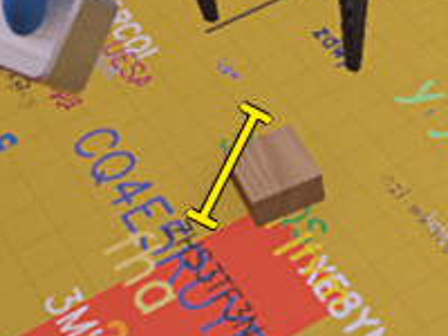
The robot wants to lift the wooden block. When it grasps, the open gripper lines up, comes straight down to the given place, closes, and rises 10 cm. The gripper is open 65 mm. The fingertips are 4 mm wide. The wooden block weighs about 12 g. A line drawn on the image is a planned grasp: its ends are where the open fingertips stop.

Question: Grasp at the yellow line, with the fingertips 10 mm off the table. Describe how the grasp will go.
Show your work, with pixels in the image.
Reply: Open fingertips: (201, 218) and (255, 113)
Way in: clear.
The fingers overlap it by 7 mm from their tips.
They meet a corner or a slope.
That's too steep for friction to hold.
Answer: It slips out as the fingers close.
